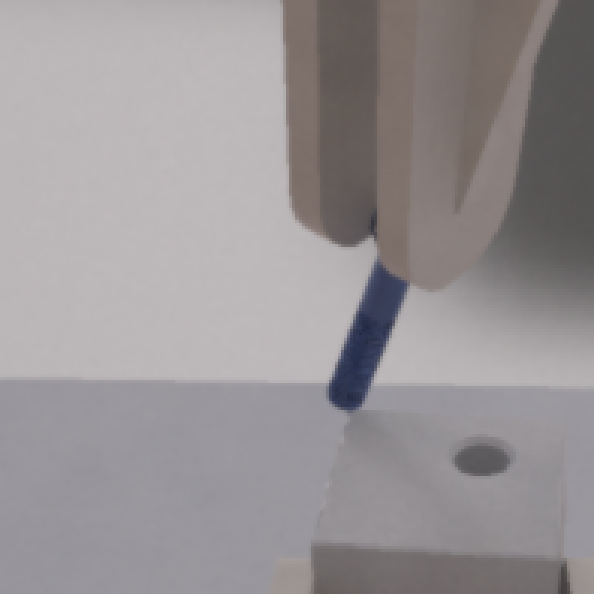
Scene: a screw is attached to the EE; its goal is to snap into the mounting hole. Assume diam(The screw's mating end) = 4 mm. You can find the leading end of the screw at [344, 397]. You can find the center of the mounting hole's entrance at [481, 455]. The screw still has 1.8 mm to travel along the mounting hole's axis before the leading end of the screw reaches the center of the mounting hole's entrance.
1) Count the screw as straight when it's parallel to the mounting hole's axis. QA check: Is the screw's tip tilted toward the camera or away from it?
The tip is tilted 14.1° away from the camera.
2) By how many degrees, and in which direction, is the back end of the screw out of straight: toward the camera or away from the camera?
14.1°, toward the camera
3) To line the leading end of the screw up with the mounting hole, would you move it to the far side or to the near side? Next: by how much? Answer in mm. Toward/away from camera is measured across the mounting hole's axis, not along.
near side, 8 mm
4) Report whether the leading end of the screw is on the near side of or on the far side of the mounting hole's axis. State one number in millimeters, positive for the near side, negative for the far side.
-8
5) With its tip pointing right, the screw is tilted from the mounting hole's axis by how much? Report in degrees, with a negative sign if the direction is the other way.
-17.0
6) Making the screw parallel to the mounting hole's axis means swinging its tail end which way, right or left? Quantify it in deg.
left, 17.0 degrees
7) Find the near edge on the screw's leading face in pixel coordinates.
[343, 411]
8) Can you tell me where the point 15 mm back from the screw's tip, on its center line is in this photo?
[385, 291]
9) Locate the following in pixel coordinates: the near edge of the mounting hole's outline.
[483, 472]
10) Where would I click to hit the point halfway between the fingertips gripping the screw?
[399, 249]
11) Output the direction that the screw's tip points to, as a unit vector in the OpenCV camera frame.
[-0.29, 0.78, 0.56]
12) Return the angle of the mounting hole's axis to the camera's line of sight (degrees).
54.5 degrees
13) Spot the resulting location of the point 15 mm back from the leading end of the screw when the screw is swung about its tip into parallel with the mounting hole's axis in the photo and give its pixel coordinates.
[339, 264]
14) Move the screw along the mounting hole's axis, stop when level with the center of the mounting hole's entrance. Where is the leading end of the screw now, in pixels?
[345, 412]
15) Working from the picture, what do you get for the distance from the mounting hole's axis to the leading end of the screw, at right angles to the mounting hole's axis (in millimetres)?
15 mm
